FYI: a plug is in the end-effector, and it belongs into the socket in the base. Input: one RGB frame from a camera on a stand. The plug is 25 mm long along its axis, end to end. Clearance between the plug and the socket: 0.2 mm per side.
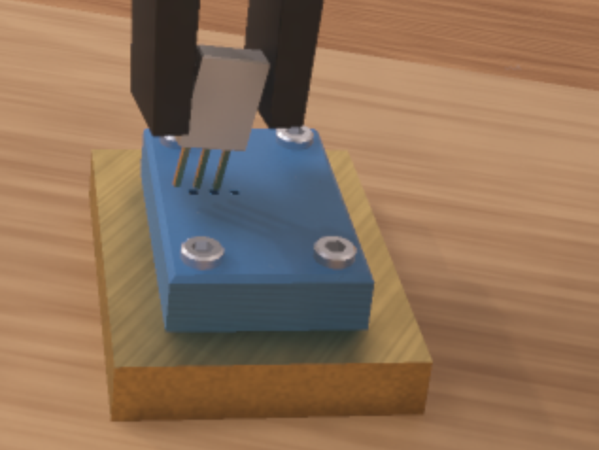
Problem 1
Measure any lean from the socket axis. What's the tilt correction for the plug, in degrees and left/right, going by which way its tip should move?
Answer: 9.1° right

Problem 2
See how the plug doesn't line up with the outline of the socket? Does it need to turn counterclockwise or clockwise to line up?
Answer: clockwise

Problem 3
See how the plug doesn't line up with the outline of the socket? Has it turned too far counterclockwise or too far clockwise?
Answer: counterclockwise

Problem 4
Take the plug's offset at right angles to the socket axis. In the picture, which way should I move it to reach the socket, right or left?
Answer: right

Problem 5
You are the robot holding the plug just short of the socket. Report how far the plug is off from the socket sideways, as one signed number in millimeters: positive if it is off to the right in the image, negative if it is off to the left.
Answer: -3.1 mm

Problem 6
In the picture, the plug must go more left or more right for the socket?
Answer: More right

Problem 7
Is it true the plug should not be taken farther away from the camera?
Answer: No

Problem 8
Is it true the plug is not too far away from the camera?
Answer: Yes

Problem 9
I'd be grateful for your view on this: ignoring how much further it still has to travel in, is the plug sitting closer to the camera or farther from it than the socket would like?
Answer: closer
